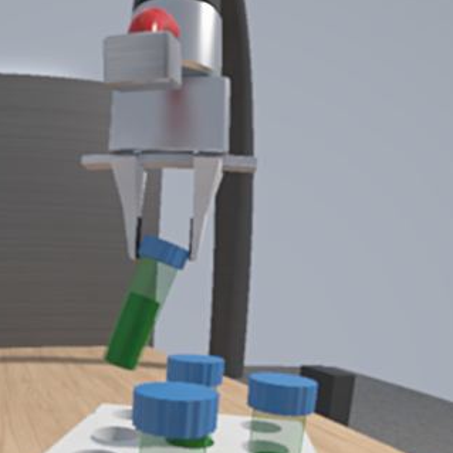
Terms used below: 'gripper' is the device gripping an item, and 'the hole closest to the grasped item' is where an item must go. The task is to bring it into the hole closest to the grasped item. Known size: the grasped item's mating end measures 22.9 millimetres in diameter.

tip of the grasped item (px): (119, 363)
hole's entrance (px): (132, 414)
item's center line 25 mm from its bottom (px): (134, 325)
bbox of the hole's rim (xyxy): [111, 409, 153, 420]
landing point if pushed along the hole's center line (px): (117, 412)
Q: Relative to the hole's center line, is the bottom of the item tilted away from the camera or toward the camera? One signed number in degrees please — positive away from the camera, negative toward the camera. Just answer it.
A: 4
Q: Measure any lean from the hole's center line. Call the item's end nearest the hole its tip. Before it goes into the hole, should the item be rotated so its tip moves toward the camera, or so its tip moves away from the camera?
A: It should be rotated so its tip moves toward the camera.
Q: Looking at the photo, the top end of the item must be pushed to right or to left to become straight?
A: left
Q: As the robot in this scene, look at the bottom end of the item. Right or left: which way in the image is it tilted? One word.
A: left
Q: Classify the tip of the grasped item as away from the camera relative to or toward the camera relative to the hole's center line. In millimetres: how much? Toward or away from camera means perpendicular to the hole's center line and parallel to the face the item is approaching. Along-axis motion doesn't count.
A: Can't tell exactly from this view: probably between 6.0 mm toward and 8.0 mm away. I'd look again from closer, or from another side.
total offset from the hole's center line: 9.4 mm
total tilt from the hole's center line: 19°
